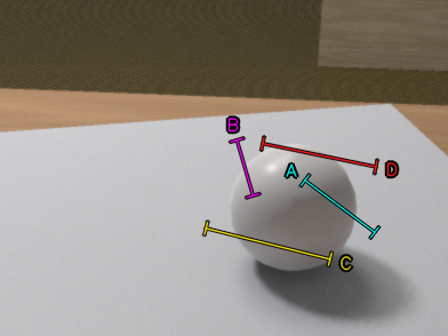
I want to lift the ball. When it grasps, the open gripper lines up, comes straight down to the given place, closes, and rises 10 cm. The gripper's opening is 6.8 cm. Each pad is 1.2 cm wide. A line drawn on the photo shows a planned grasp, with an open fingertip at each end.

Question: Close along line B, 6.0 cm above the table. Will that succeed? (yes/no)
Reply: no
